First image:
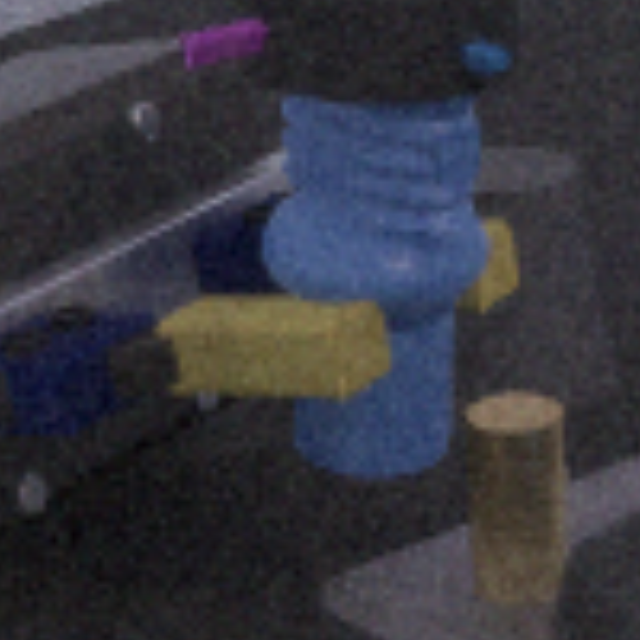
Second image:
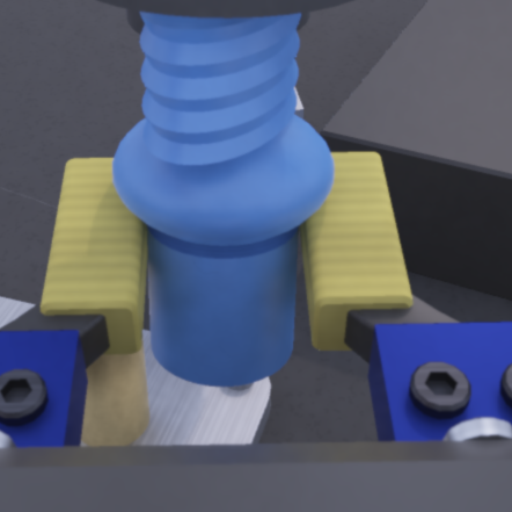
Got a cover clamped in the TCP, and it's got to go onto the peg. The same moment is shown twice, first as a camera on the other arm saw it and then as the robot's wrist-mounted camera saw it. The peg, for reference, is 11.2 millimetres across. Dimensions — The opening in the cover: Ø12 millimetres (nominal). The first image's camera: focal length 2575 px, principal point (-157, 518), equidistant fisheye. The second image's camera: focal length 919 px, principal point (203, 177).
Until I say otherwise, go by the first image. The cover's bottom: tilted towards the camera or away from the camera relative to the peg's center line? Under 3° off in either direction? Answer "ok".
away

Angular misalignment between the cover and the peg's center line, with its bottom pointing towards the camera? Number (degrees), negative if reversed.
-4.8

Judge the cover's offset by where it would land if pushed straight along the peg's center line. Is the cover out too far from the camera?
No

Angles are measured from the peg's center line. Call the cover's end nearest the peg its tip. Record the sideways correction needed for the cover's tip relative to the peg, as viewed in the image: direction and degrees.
Right, 4.8°

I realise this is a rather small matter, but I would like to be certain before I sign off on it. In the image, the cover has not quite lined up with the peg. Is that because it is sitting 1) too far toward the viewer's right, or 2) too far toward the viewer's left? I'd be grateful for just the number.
2

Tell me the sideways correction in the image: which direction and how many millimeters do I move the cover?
Right, 16.2 mm

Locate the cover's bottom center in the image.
(371, 441)

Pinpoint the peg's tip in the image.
(514, 412)

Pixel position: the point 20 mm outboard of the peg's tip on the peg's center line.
(505, 245)

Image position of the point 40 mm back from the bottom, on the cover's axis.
(377, 100)

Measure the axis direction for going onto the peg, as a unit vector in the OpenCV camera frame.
[0.14, 0.91, 0.40]

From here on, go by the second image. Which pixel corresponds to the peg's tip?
(97, 303)

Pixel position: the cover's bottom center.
(221, 342)

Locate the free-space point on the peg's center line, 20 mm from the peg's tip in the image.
(81, 174)

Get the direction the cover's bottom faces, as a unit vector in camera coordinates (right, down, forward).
[0.00, 0.89, 0.45]

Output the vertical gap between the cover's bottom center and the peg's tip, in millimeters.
1.1 mm

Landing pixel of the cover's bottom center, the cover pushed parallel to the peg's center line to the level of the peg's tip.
(221, 349)

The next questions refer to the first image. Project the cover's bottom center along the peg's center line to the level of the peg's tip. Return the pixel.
(372, 451)
